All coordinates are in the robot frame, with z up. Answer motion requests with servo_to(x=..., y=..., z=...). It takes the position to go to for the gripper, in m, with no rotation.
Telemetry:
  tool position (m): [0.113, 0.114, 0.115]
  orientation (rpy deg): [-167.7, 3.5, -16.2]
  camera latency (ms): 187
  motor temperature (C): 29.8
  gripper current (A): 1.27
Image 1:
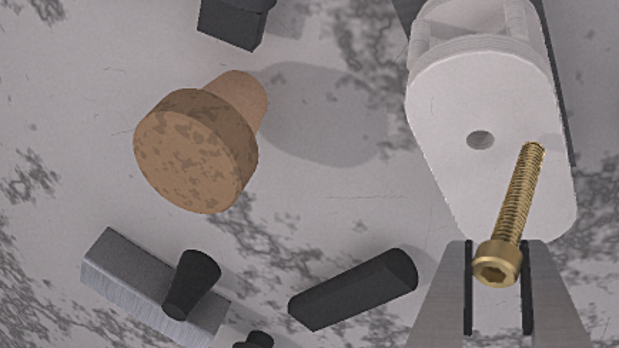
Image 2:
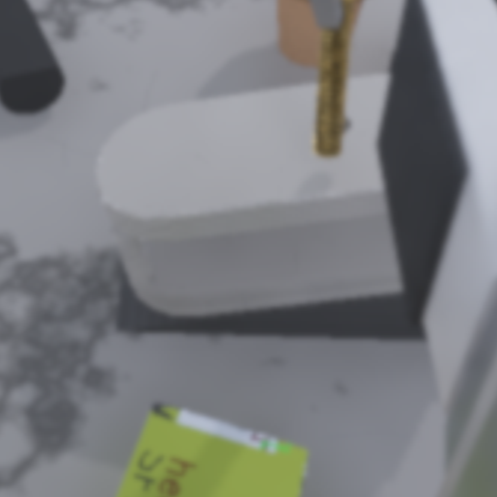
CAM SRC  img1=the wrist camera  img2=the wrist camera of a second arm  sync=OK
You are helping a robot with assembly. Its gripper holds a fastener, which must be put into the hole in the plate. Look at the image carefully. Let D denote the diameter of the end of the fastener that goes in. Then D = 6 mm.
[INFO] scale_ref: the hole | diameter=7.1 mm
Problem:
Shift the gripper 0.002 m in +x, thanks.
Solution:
servo_to(x=0.115, y=0.114, z=0.115)
